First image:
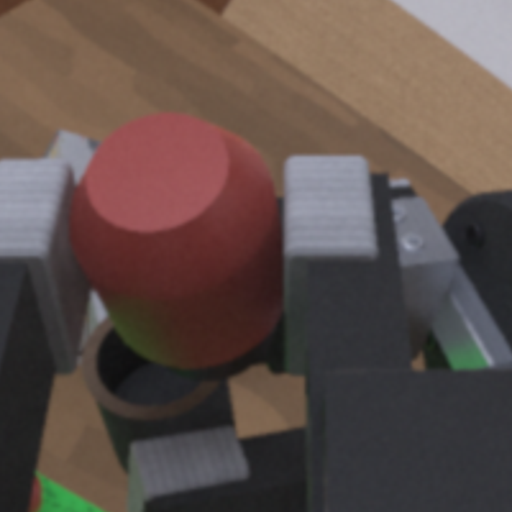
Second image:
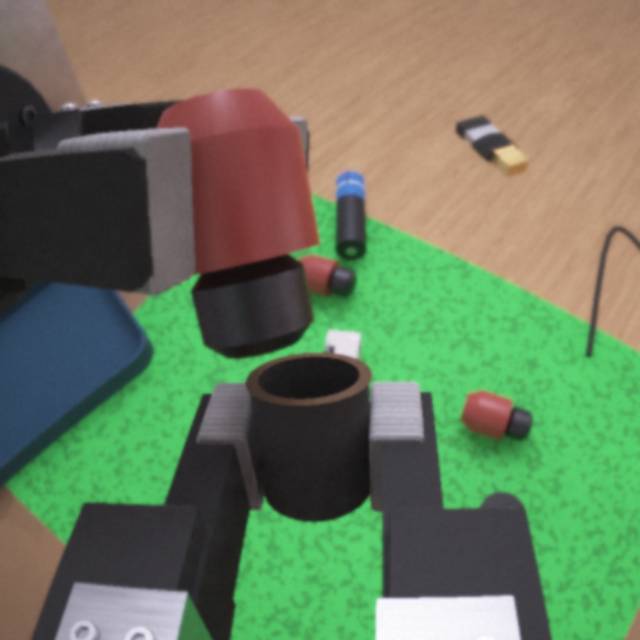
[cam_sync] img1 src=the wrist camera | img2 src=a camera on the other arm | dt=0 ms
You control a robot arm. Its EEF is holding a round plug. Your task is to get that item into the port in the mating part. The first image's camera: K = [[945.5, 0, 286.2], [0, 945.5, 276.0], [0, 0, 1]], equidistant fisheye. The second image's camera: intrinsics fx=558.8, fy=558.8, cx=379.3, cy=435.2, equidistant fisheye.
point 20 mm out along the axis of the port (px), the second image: [301, 266]
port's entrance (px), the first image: [154, 355]
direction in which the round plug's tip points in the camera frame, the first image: [0.10, 0.49, 0.87]
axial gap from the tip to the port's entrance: 0.94 cm
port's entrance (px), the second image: [308, 376]
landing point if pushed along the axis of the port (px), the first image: [221, 368]
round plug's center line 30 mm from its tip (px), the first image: [172, 214]
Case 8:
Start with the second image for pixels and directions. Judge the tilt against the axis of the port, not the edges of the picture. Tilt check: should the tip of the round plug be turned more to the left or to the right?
left
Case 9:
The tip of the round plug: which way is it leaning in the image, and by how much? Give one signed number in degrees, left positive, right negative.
-7°
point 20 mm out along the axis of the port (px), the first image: [133, 270]
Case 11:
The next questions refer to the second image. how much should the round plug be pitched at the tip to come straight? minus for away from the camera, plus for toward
-8°
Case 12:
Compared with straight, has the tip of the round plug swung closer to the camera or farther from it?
closer
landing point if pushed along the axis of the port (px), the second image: [268, 399]
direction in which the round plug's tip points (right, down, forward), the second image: [0.16, 0.90, 0.40]
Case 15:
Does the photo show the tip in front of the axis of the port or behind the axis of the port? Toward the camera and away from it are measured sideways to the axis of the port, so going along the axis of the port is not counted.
in front
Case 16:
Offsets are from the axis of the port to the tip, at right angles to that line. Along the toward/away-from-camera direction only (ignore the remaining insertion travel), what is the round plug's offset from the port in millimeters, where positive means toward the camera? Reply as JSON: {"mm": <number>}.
{"mm": 7.8}
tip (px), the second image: [262, 346]
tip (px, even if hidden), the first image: [215, 331]
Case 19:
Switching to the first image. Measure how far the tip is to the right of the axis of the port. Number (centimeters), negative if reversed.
+0.95
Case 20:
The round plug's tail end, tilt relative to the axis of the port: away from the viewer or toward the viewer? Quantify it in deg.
toward, 9°
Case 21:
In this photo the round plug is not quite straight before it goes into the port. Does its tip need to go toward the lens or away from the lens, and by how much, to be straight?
Toward the lens, 9°
